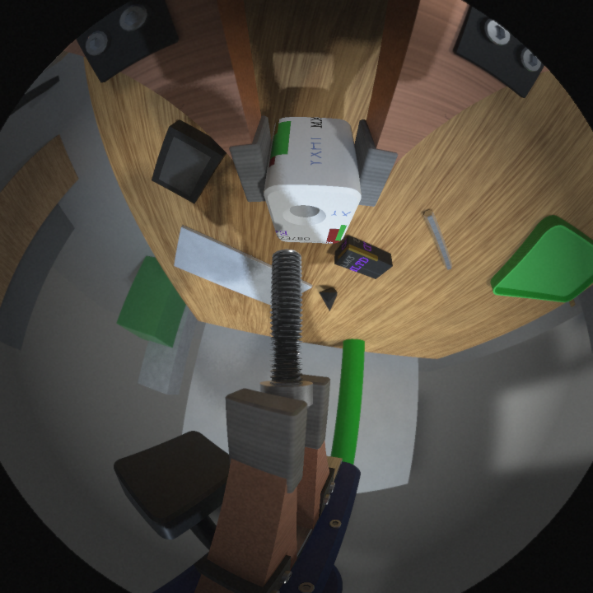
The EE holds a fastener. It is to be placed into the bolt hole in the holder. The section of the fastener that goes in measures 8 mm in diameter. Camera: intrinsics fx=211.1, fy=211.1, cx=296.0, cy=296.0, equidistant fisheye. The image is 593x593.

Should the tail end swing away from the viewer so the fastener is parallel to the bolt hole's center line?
yes
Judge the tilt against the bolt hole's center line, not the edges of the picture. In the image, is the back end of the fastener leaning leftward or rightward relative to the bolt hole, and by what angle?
Rightward, 2°
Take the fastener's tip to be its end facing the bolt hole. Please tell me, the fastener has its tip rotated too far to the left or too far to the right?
Too far to the left.
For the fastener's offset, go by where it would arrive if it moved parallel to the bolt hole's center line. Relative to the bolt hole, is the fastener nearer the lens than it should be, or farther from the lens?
Farther
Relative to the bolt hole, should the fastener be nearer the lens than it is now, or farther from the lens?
Nearer
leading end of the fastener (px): (286, 255)
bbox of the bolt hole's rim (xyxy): [289, 208, 319, 222]
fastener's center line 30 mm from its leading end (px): (286, 373)
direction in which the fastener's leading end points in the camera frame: [-0.01, -0.96, 0.28]
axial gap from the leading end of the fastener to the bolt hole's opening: 11.2 mm
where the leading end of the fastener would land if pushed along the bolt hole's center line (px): (288, 218)
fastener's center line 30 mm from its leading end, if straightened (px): (281, 370)
